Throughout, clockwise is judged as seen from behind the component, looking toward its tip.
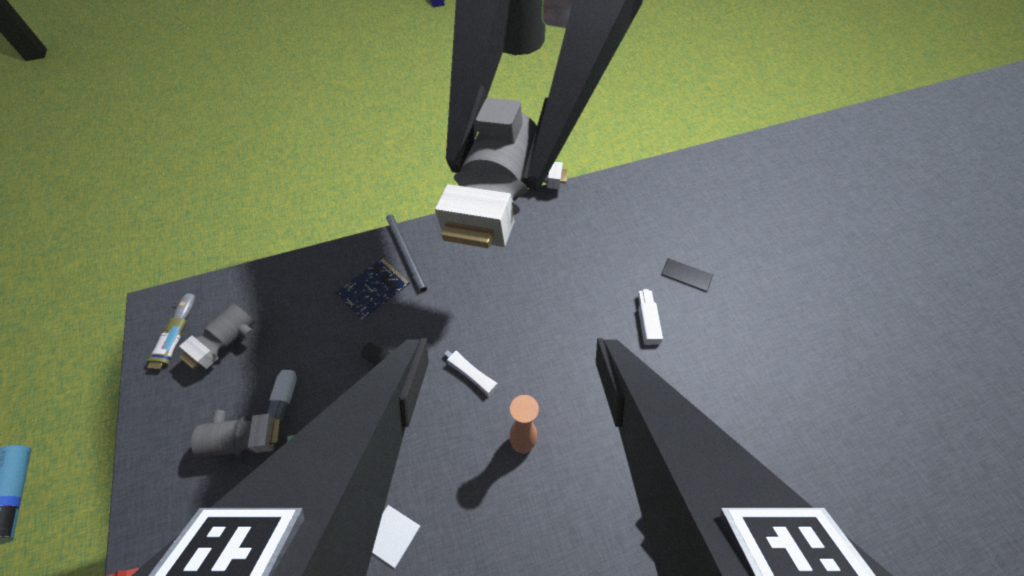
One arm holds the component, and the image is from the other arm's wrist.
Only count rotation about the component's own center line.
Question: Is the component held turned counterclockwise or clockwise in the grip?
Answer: clockwise
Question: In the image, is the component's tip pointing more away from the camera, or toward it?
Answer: toward
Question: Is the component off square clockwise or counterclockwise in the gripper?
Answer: clockwise
